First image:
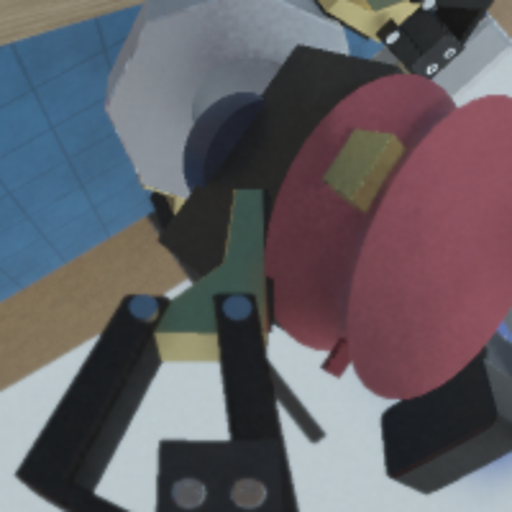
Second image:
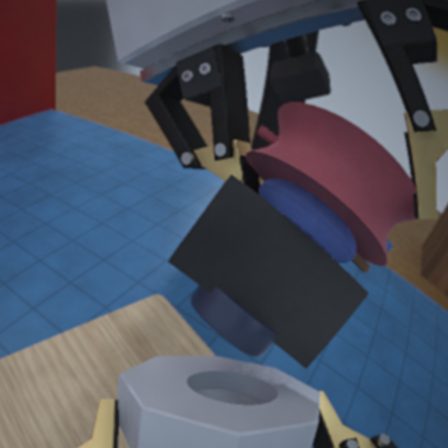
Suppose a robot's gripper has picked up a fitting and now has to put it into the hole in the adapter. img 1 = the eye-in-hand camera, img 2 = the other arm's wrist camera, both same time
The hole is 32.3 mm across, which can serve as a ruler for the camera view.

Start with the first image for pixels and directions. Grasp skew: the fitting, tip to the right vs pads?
no
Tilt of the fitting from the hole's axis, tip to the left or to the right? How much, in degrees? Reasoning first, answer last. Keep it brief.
Tip at [234, 152]
50 mm back along its center line: [380, 218]
If it were straight, that would be at [265, 300]
The difference has a component of 132.0 px to the right
At about 5.18 px/mm, that's 132.0 / 5.18 = 25.5 mm
Its tail end leans asin(25.5 / 50) = 31° that way, so its tip points to the left
Final answer: left, 31 degrees
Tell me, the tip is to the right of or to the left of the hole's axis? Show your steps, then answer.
Tip at [234, 152], hole at [249, 109]
Gap along the axis ≈ 19.7 mm
Pushed straight in, it lands at [226, 111]
Its miss has a component of 22.8 px to the left
Scale that way ≈ 3.61 px/mm
Offset = 22.8 / 3.61 = 6.3 mm
Final answer: left
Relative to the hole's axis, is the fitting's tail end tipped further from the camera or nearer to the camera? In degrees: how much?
nearer, 9 degrees
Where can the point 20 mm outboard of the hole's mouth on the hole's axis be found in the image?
[260, 150]
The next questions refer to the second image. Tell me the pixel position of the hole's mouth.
[232, 386]
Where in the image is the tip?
[225, 326]
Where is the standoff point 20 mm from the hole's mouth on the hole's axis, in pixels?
[241, 329]
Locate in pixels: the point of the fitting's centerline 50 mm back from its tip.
[315, 210]
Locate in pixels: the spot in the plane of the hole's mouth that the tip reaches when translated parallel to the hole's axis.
[217, 381]
